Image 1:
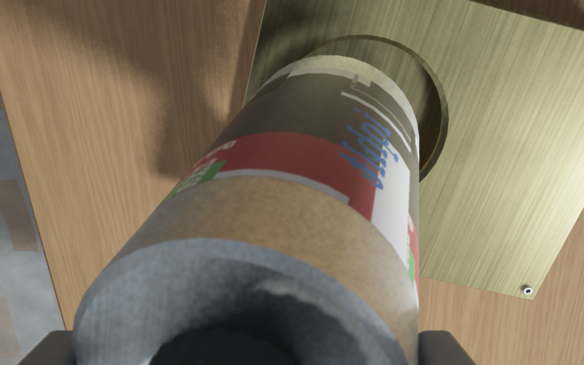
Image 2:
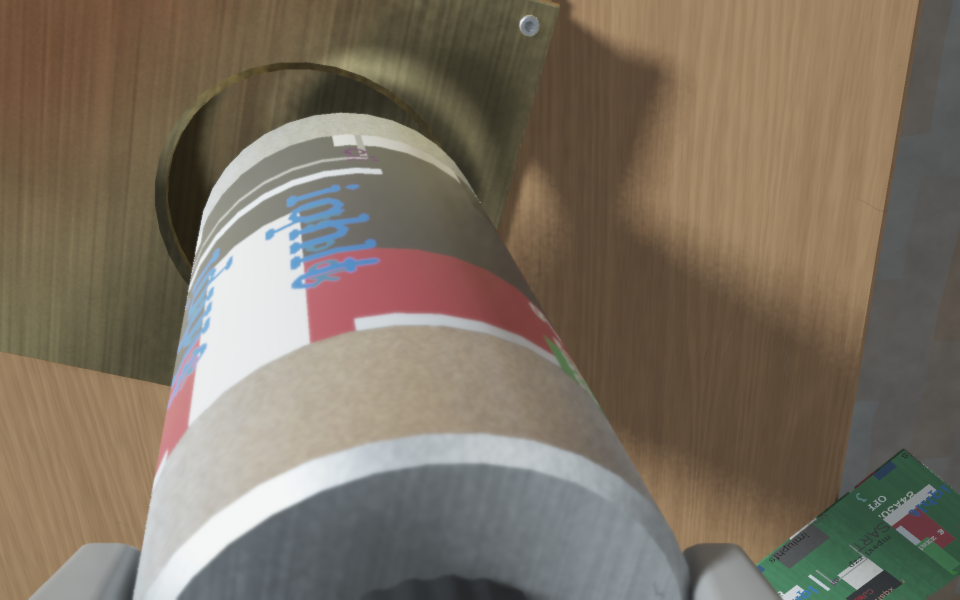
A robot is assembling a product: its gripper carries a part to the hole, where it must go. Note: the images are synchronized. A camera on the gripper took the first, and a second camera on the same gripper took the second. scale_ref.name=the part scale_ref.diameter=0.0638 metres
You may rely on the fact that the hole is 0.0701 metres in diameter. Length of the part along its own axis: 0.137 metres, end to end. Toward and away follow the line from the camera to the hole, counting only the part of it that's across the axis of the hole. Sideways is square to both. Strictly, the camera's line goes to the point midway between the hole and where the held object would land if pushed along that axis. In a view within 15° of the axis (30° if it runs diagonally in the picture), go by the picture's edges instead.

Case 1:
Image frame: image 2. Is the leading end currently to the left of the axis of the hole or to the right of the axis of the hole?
right
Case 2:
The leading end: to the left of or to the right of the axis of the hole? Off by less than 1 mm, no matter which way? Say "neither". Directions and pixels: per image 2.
right
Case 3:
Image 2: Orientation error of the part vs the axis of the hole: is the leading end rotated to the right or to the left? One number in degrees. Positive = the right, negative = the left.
-10.6
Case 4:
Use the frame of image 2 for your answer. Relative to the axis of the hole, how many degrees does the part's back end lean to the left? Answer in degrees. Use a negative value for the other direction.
-10.6
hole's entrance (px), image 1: (355, 128)
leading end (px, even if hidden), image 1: (331, 139)
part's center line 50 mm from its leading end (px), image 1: (307, 202)
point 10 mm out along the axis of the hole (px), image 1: (357, 138)
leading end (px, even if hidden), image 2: (344, 248)
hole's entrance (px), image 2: (308, 216)
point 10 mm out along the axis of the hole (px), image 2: (301, 231)
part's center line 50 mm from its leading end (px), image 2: (364, 355)
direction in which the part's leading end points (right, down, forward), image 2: [-0.20, -0.44, 0.88]
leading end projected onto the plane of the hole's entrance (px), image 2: (353, 223)
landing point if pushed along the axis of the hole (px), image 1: (328, 124)
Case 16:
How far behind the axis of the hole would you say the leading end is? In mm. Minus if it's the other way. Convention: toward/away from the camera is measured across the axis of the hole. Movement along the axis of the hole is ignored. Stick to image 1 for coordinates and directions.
-4
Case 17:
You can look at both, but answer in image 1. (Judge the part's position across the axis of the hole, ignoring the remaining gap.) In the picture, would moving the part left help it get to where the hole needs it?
No
